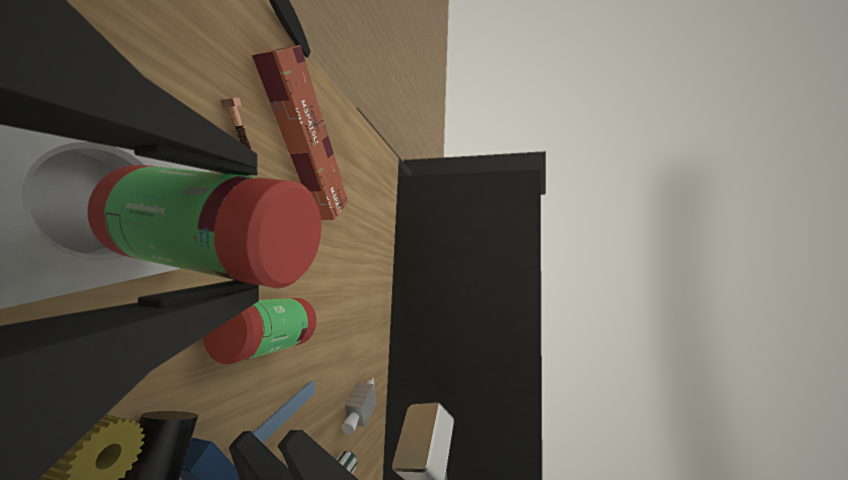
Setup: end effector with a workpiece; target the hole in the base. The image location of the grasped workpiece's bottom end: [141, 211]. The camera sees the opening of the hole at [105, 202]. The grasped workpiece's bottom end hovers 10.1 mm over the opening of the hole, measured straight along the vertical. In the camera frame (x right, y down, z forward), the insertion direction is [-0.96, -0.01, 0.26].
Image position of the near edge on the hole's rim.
[32, 203]
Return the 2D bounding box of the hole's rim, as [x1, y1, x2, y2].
[31, 147, 159, 254]
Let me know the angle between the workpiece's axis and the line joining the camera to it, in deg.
34.2 degrees
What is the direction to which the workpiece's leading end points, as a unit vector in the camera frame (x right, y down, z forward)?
[-0.95, -0.14, 0.27]
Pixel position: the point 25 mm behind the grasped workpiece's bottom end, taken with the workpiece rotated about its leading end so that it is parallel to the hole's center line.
[194, 210]
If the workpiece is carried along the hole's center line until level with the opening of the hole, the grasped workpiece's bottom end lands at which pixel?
[121, 211]
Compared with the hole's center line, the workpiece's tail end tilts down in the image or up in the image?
down
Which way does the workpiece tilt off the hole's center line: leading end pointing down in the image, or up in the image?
up
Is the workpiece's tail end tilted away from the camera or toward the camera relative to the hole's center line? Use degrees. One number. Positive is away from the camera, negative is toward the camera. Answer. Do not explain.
-1.3
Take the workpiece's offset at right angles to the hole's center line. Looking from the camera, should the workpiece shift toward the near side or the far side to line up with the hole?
Near side
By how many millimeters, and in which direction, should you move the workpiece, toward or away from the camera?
4.6 mm toward the camera
